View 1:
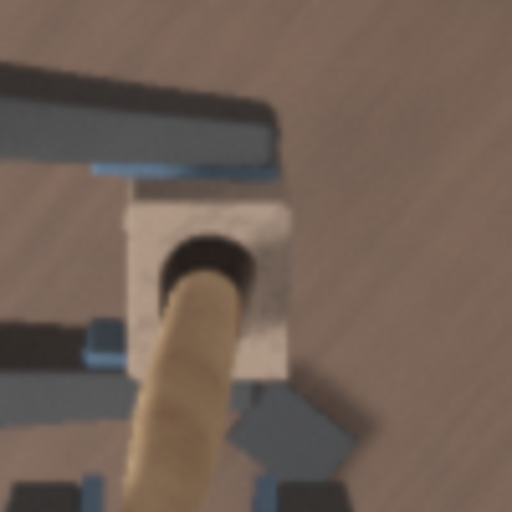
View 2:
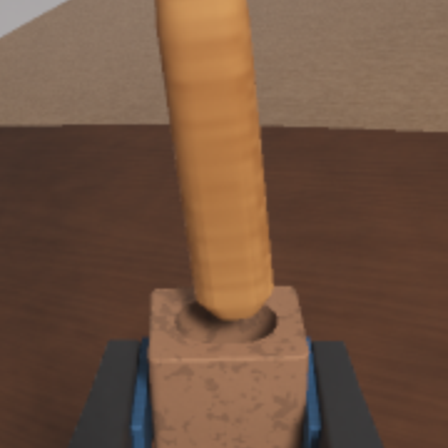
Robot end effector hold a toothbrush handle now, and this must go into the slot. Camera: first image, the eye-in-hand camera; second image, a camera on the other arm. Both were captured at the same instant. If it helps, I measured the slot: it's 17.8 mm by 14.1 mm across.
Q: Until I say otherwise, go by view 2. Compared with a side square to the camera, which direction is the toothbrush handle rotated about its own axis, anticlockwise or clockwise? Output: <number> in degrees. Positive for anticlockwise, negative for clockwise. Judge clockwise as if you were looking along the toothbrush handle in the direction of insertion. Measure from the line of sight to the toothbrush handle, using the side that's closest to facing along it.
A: -1
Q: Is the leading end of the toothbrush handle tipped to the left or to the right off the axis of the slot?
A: right
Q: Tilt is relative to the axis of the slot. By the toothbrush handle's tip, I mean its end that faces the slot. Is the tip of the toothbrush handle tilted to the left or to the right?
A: The tip is tilted to the right.
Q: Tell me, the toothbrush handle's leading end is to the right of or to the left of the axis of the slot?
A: right
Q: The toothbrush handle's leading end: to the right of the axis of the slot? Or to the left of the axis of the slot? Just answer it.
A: right
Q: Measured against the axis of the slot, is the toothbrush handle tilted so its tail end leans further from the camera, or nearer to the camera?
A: nearer
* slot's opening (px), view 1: (209, 293)
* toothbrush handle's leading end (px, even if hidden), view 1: (207, 311)
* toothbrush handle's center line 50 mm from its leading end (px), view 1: (179, 423)
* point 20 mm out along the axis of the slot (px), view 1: (211, 347)
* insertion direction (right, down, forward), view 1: [-0.02, -0.43, 0.90]
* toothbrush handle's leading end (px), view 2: (236, 309)
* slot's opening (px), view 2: (226, 320)
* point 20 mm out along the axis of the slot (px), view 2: (226, 216)
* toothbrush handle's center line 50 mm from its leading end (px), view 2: (203, 29)
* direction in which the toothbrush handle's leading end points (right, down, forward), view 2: [0.08, 0.78, 0.63]
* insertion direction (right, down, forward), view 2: [-0.02, 0.83, 0.56]
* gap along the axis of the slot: 2.4 mm
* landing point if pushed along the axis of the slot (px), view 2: (236, 320)
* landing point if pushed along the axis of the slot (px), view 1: (207, 305)
